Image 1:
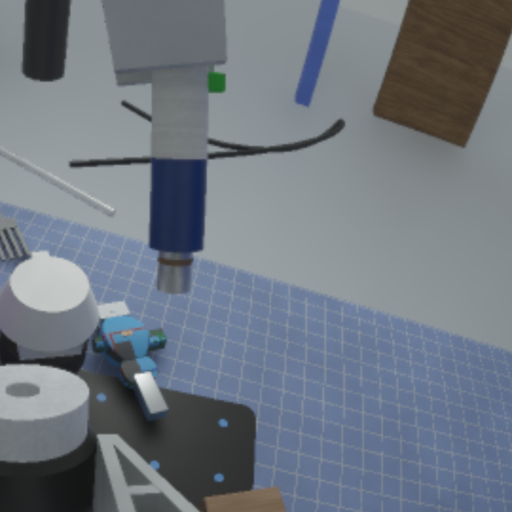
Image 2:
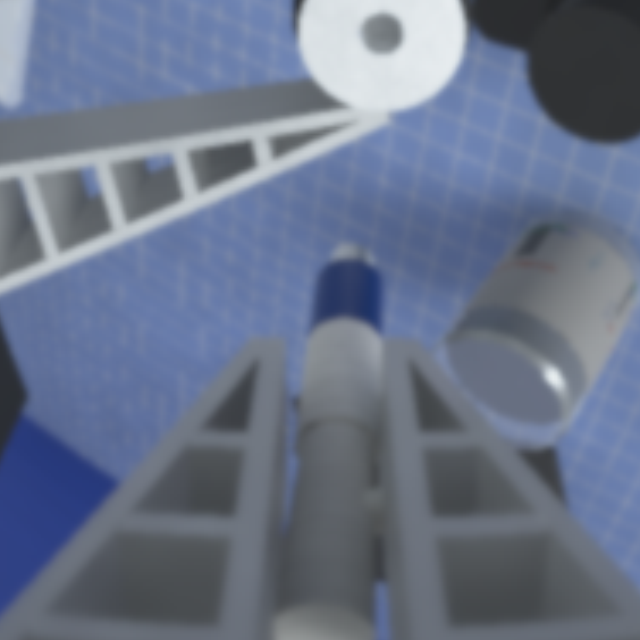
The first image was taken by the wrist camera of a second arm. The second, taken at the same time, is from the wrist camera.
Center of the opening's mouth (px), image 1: [22, 389]
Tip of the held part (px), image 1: [173, 289]
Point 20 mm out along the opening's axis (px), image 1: [22, 251]
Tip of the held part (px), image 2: [351, 260]
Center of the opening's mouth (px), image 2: [381, 34]
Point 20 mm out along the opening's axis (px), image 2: [379, 98]
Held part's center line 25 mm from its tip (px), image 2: [340, 405]
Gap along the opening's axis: 16 mm
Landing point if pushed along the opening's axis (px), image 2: [356, 191]
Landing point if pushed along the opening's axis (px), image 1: [164, 405]
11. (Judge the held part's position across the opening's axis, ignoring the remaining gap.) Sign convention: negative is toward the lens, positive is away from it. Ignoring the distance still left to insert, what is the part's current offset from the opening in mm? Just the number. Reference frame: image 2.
20
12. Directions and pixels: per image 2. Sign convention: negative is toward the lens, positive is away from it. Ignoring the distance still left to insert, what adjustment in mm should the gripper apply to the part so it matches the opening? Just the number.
-20
